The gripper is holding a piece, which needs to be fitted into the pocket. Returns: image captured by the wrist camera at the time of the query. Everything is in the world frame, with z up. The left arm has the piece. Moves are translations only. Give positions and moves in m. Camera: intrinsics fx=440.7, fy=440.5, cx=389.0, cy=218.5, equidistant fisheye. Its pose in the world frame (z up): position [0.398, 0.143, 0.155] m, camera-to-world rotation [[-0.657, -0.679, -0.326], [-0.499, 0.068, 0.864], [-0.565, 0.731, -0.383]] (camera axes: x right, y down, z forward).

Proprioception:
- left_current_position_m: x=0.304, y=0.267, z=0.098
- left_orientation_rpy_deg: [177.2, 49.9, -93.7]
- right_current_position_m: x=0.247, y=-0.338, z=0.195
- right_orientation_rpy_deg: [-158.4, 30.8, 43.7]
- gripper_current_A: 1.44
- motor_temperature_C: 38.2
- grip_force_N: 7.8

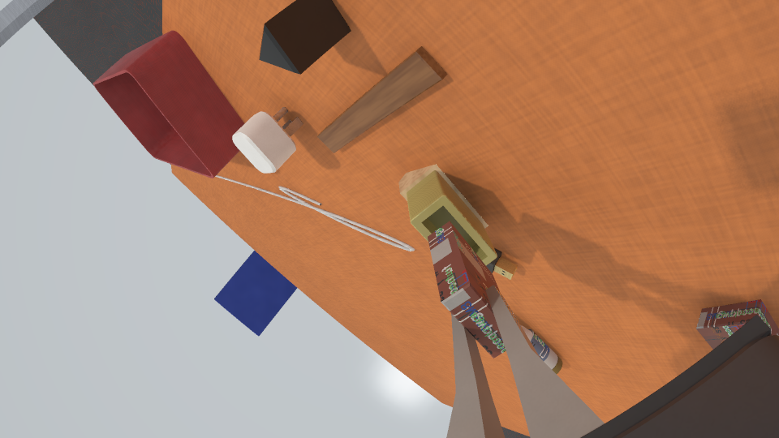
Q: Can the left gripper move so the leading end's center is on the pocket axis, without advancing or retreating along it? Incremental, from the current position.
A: x=0.000, y=0.000, z=0.000

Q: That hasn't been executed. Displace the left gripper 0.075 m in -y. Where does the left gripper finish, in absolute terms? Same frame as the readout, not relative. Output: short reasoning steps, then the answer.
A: Now at x=0.304, y=0.267, z=0.098
Move by x=0.000, y=-0.075, z=0.000
x: 0.304 + 0.000 = 0.304
y: 0.267 - 0.075 = 0.192
z: 0.098 + 0.000 = 0.098
Final answer: x=0.304, y=0.192, z=0.098
